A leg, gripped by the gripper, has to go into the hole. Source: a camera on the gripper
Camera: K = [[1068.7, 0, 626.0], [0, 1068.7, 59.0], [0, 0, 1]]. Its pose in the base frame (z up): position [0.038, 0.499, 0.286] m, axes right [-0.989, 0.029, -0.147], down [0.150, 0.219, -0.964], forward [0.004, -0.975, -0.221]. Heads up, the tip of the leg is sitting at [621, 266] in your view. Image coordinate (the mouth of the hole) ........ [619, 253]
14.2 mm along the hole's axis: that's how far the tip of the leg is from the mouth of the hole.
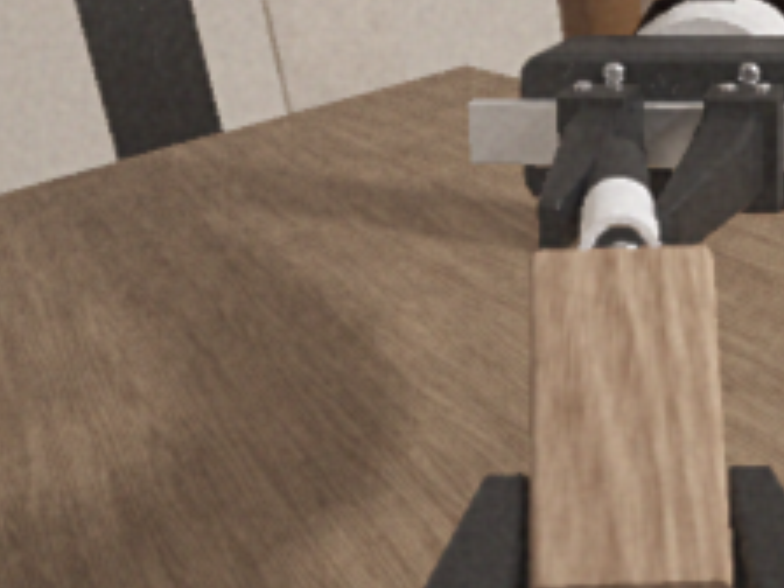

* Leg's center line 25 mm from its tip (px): [623, 343]
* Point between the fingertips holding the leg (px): [628, 511]
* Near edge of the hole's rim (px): [618, 226]
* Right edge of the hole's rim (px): [648, 252]
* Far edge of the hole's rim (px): [621, 281]
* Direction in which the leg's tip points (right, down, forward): [-0.02, -0.20, 0.98]
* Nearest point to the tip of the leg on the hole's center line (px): [621, 284]
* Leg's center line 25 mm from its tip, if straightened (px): [623, 332]
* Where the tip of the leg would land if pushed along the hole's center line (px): [620, 237]
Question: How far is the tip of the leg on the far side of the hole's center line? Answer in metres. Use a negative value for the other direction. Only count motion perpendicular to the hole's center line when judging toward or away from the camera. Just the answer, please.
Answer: -0.0028
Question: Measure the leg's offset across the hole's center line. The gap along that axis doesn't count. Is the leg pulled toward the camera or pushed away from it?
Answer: pulled
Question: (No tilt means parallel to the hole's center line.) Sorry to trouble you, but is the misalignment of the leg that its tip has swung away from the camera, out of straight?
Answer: No
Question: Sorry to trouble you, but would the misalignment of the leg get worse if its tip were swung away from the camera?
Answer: No
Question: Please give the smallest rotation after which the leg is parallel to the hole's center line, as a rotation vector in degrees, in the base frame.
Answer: [3, 0, 1]
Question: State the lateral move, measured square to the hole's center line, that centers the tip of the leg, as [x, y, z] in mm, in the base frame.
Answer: [0.4, 0.2, -2.7]
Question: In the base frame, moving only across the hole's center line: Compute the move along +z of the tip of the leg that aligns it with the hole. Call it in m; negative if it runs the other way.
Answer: -0.0027
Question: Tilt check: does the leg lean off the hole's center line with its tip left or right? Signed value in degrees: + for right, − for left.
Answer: 0.2
